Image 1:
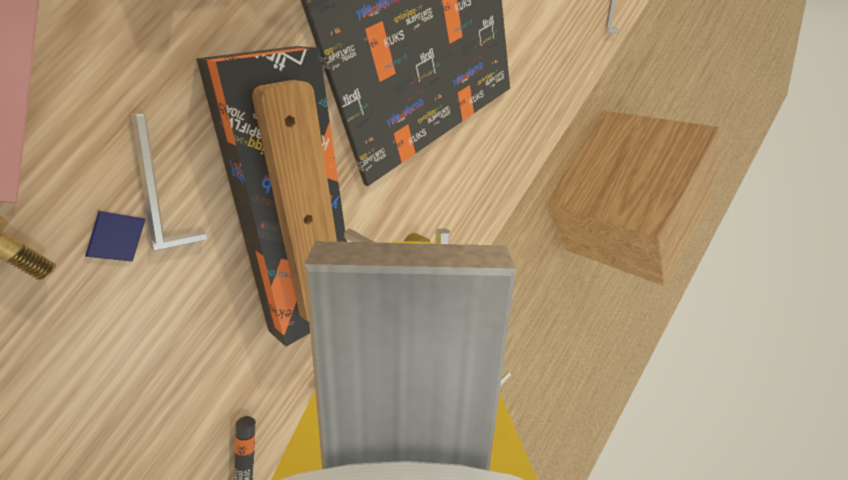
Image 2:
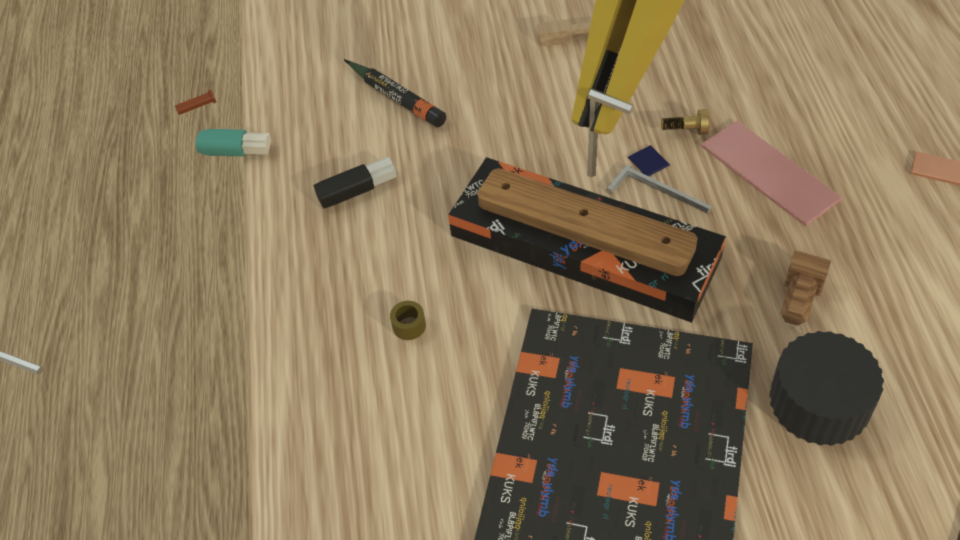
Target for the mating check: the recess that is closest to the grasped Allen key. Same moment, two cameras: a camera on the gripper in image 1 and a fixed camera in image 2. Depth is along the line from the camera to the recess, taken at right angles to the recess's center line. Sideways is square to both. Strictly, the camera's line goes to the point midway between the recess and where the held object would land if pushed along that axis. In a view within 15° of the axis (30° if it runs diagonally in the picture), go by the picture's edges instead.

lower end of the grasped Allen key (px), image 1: [348, 233]
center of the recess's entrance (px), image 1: [308, 219]
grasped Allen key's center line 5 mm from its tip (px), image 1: [355, 237]
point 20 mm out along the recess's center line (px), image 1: [332, 232]
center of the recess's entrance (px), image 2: [583, 212]
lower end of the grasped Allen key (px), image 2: [591, 174]
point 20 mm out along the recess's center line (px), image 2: [584, 188]
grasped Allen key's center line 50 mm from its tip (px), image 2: [594, 103]
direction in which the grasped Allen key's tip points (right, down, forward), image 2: [0.05, 0.60, 0.80]
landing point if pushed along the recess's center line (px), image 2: [590, 214]
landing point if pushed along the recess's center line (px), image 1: [306, 212]
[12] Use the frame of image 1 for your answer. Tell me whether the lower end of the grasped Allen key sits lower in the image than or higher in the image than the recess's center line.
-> higher
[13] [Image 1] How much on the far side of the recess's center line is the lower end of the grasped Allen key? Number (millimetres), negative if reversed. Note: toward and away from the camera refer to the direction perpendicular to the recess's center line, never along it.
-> -2.6
